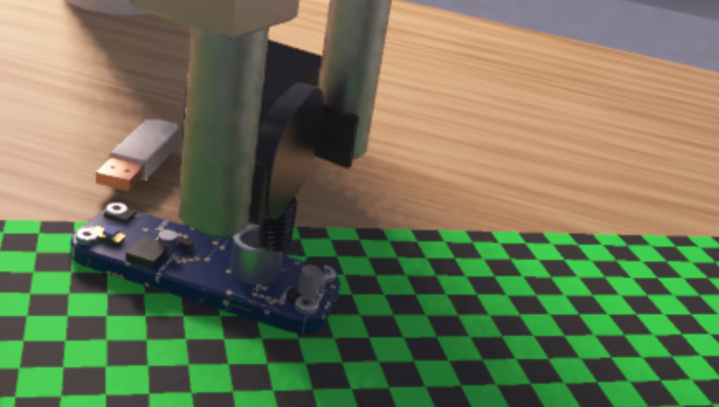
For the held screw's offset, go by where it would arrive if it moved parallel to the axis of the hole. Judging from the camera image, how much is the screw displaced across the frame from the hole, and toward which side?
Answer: 4.2 mm toward the right

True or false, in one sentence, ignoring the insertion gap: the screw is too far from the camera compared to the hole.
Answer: False, it is not too far from the camera.

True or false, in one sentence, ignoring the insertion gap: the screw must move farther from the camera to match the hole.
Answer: True, it must move farther from the camera.
